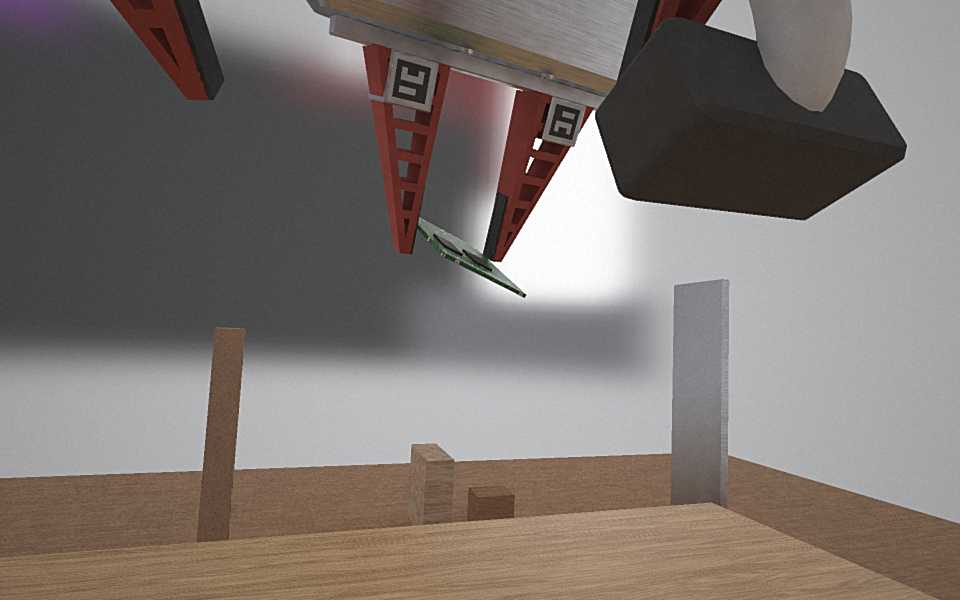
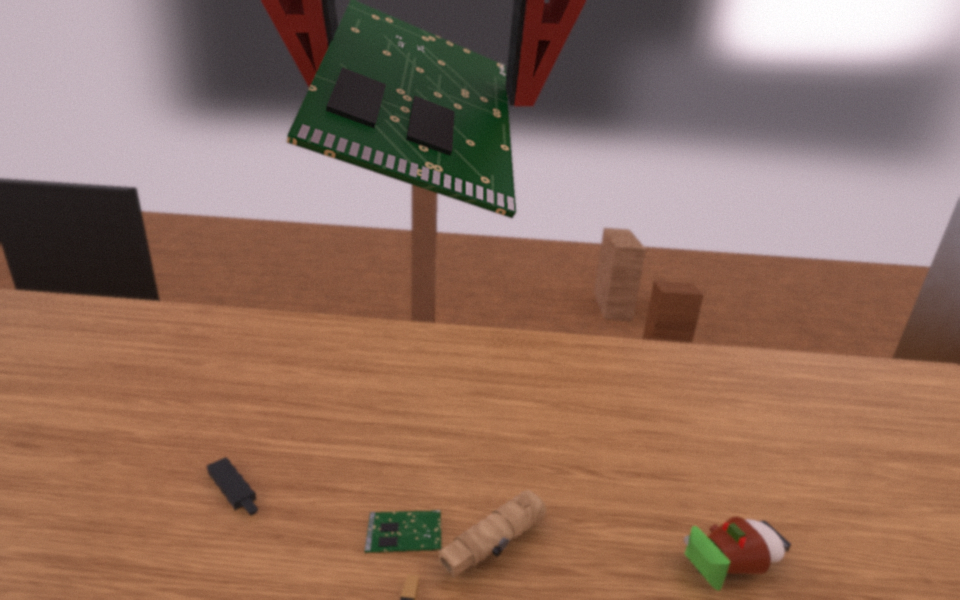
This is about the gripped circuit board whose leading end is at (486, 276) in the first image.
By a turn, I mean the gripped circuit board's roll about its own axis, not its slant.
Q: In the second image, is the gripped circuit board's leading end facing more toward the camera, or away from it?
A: Toward
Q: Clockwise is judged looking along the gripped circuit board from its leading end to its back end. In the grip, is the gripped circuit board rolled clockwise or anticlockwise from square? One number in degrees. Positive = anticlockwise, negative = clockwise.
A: -19
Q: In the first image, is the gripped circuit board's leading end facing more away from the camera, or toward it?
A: Toward
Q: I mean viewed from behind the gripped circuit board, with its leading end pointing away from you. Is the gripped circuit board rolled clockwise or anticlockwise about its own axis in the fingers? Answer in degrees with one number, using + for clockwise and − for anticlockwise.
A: -19
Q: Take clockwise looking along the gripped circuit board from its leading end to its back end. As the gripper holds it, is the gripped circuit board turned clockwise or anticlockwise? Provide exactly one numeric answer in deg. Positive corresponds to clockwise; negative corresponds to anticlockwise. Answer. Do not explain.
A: 19
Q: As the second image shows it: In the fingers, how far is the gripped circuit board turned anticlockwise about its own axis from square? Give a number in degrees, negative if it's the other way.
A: -19
